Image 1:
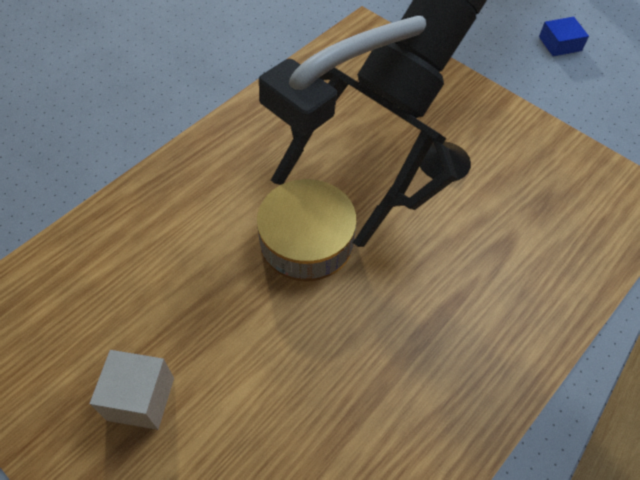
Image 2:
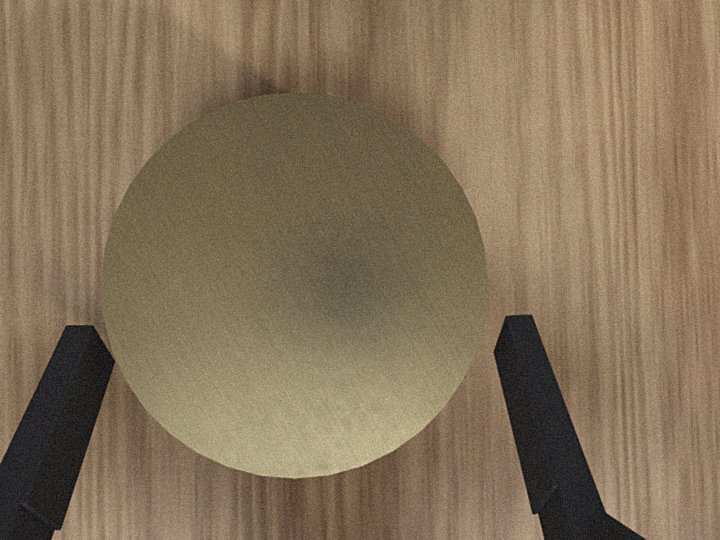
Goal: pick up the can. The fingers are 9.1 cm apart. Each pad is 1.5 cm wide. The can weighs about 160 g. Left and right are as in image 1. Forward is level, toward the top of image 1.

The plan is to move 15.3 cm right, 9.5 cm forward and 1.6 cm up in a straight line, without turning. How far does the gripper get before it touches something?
All the way
